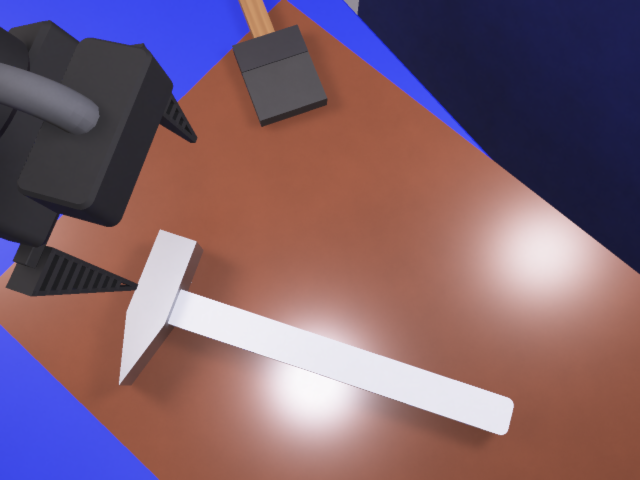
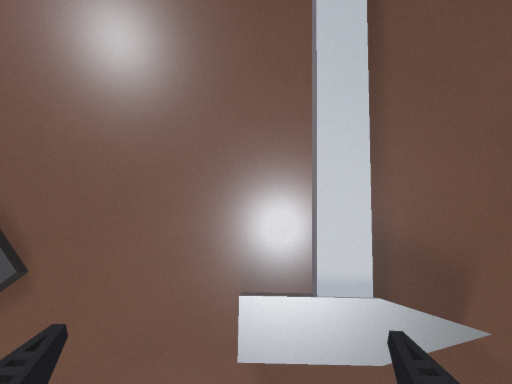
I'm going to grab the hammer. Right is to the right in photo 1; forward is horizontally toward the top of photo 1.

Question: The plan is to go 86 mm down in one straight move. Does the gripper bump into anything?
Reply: Yes.
